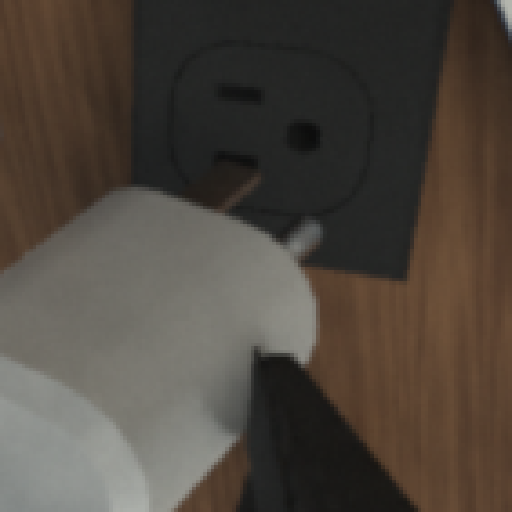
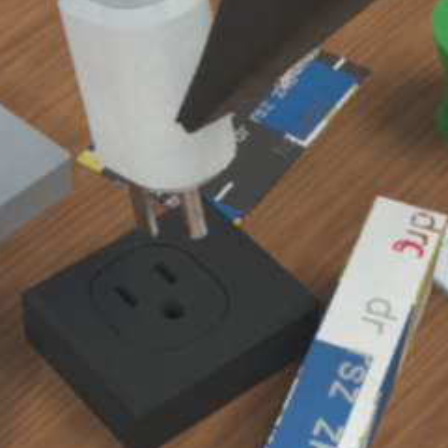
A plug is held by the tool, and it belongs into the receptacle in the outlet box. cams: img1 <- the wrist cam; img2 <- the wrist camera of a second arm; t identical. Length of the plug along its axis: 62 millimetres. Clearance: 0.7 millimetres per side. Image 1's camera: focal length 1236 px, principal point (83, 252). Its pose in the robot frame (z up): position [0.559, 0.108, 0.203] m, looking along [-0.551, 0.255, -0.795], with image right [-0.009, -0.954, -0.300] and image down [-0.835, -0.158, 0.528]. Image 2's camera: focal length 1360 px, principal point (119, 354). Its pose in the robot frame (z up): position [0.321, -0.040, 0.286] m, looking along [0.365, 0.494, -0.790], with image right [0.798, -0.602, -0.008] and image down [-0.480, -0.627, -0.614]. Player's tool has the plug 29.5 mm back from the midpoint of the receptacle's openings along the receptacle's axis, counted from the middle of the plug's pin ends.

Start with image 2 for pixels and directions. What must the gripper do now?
Tilt the plug's tail end 12° right and 14° toward the camera, pivoting on its tip. Shift the plug 5 mm left and 3 mm away from the camera. Then slide it straight in.
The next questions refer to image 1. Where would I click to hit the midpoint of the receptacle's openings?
(267, 132)
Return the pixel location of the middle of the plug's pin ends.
(271, 217)
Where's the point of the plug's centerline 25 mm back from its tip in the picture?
(178, 301)
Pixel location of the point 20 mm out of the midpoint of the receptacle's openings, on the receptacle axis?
(243, 190)
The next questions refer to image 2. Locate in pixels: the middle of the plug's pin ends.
(181, 226)
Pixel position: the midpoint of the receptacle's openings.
(158, 296)
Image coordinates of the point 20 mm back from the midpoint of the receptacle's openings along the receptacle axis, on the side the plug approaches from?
(160, 242)
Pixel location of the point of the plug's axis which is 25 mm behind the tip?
(161, 134)
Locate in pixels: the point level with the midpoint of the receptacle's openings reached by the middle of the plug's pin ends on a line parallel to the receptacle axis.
(178, 306)
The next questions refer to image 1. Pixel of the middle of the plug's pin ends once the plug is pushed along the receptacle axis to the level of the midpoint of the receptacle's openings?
(303, 126)
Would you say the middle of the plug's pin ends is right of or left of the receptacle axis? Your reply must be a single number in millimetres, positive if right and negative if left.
5
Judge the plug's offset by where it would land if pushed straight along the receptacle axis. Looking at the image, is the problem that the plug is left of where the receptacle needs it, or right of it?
It's right of it.
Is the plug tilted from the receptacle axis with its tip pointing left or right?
right
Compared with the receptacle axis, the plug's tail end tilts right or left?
left
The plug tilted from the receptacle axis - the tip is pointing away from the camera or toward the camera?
toward
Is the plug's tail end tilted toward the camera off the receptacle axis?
no
